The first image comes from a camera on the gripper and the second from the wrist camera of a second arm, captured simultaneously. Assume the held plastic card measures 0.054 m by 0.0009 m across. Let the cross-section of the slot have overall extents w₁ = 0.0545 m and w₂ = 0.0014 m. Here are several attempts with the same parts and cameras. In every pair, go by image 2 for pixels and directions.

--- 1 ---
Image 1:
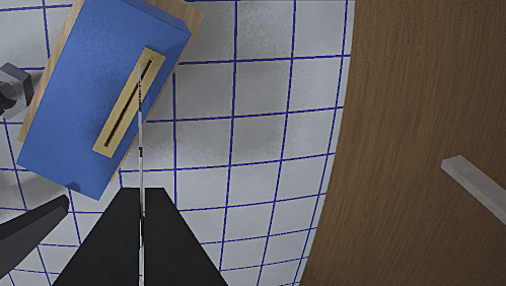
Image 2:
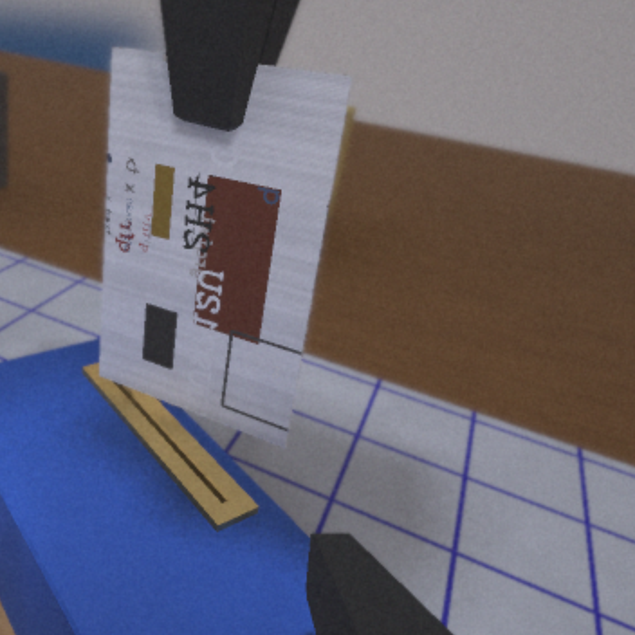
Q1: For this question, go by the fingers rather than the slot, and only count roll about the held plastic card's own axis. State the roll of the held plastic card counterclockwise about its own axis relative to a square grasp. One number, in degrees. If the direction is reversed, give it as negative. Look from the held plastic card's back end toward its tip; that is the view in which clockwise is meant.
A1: +1.3
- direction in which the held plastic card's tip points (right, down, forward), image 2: [-0.08, 0.92, 0.39]

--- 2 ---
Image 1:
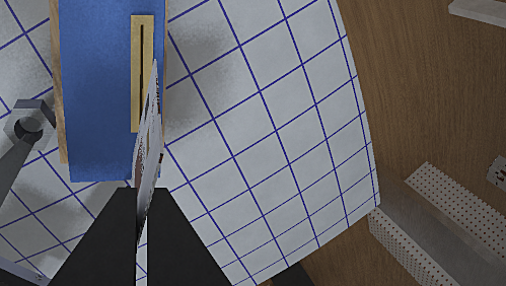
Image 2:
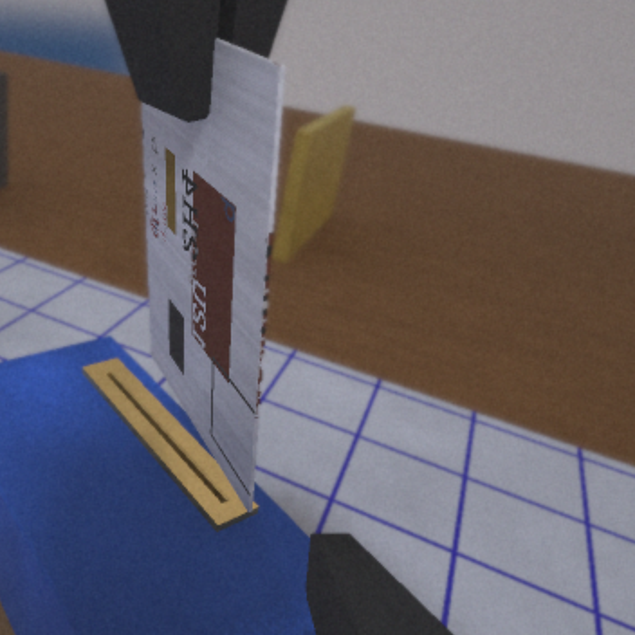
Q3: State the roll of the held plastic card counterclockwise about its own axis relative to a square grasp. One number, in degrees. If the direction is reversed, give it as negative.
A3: -10.9
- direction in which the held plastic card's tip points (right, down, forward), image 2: [0.02, 0.86, 0.51]

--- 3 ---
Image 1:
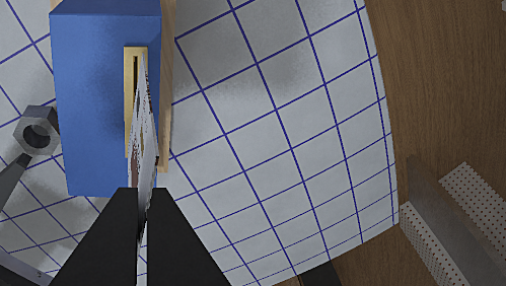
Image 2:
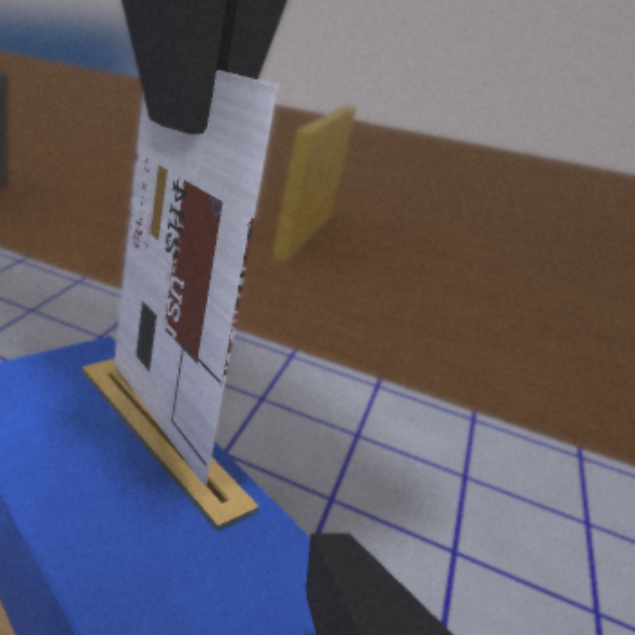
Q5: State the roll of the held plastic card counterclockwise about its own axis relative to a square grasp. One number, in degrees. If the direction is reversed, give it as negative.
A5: -7.7
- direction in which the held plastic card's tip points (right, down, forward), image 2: [-0.12, 0.92, 0.36]

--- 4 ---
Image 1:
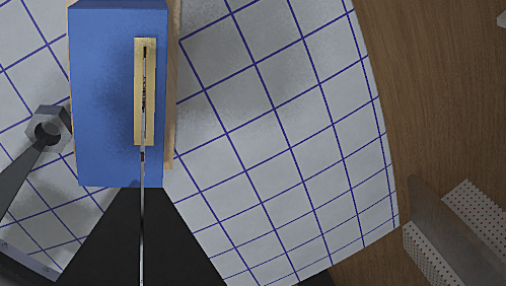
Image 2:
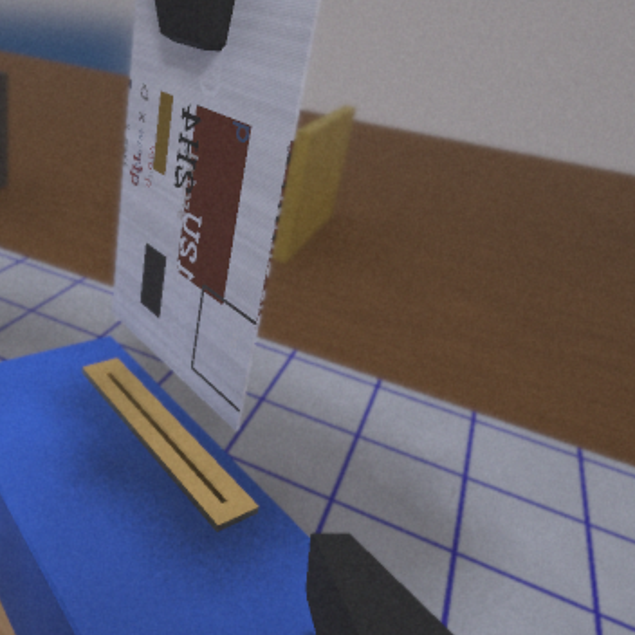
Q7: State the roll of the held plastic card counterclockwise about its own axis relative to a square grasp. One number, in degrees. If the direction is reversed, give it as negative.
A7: 0.0
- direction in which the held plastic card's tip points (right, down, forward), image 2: [-0.10, 0.90, 0.43]

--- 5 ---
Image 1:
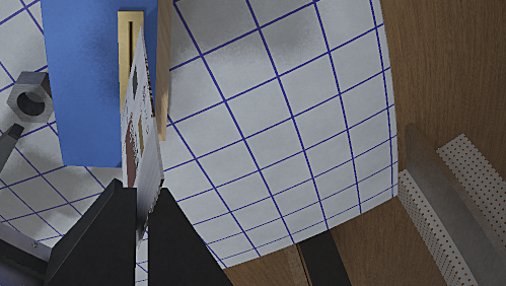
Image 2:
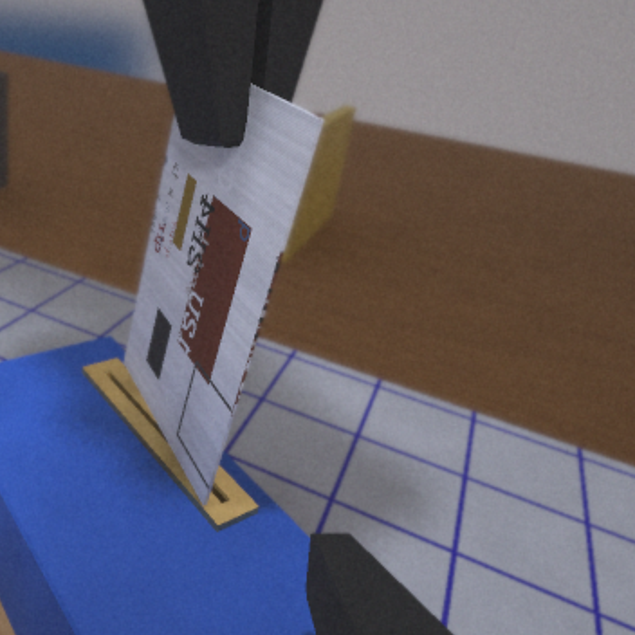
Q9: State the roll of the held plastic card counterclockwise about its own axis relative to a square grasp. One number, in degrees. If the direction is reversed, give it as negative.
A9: -10.7
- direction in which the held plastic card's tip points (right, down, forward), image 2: [-0.20, 0.88, 0.42]
